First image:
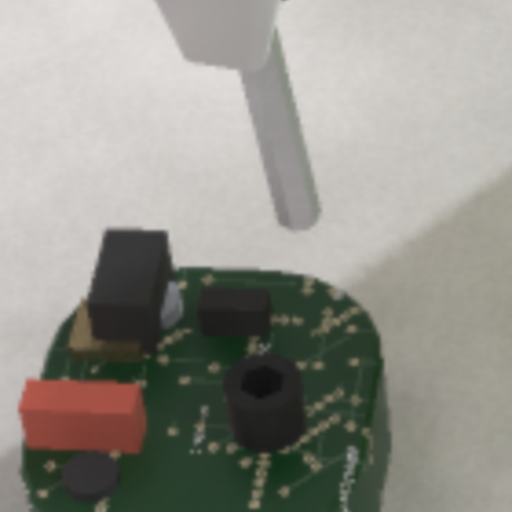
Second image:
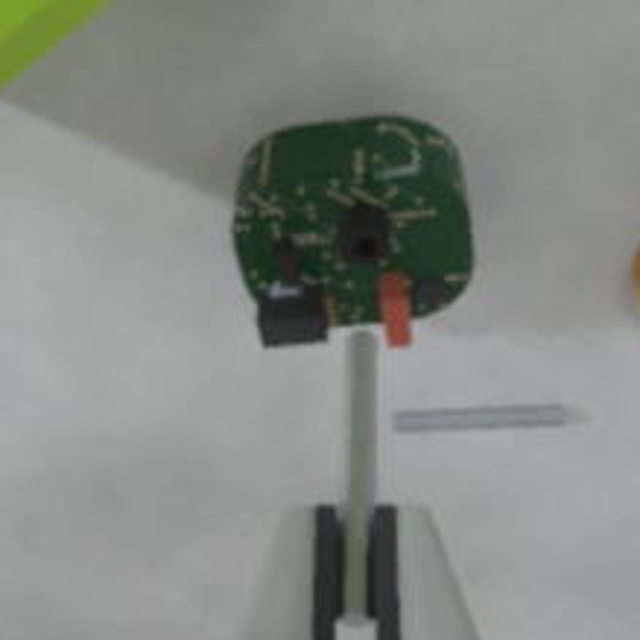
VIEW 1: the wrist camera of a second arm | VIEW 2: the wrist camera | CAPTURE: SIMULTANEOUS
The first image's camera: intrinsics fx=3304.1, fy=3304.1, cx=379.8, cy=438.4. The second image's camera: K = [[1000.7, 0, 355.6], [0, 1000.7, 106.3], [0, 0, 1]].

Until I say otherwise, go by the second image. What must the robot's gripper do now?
Swing the held bit's tail end 6° towards the camera, pivoting on its tip. Twist it 8° counterclockwise, as seen from its tail end. Shift the held bit 0.8 mm right and 5.4 mm away from the camera. Then push it straight in.
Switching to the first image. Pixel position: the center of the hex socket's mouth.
[262, 381]
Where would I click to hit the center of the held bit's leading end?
[300, 219]
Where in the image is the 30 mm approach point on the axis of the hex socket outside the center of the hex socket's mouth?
[225, 137]
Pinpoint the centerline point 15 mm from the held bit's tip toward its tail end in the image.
[266, 82]
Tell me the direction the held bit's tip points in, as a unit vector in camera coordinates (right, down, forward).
[0.17, 0.70, 0.69]
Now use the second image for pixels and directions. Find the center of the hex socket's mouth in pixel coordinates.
[366, 247]
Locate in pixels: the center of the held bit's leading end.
[361, 336]
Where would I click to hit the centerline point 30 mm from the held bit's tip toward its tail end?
[355, 597]
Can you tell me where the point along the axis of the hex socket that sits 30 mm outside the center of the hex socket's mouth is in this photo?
[370, 431]
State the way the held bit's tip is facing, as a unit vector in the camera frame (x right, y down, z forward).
[0.02, -0.67, 0.74]
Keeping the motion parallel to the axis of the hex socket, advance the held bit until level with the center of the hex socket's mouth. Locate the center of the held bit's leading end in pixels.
[359, 219]
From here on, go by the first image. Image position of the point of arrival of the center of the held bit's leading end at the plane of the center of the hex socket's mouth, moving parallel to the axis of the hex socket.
[322, 382]
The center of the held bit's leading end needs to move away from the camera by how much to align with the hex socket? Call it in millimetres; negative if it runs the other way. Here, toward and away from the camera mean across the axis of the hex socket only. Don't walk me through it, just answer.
1.1
